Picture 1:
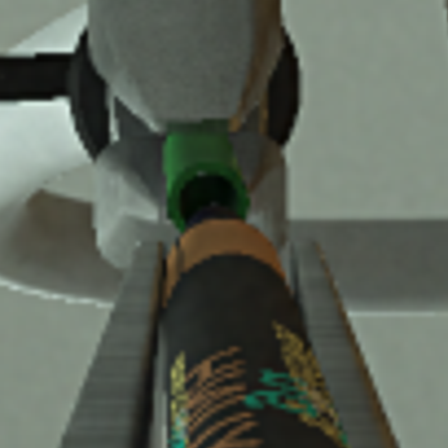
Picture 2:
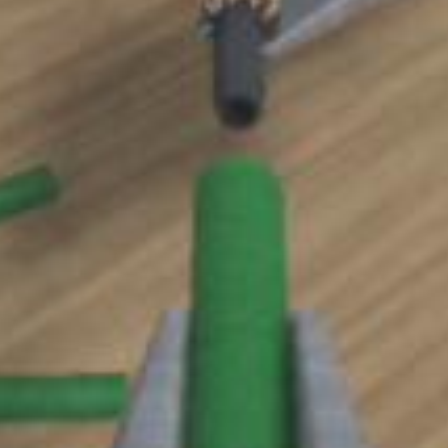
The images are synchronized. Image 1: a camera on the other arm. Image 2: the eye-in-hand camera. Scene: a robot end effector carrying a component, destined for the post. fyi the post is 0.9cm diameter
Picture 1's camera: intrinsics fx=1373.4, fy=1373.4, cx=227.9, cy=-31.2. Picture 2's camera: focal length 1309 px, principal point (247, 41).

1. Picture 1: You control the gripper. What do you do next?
It's lined up and straight, so guide it straight on.
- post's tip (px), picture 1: (213, 229)
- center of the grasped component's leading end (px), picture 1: (208, 203)
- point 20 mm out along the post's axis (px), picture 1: (208, 202)
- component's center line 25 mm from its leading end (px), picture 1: (202, 174)
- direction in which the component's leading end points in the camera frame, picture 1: [0.05, 0.03, -1.00]
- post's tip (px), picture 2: (239, 112)
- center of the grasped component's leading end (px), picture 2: (238, 190)
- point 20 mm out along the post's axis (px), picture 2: (239, 198)
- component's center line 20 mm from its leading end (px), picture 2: (239, 292)
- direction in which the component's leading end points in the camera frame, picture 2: [-0.01, -0.56, 0.83]
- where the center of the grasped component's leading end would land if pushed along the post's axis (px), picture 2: (237, 112)
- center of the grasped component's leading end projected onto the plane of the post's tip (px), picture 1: (213, 228)
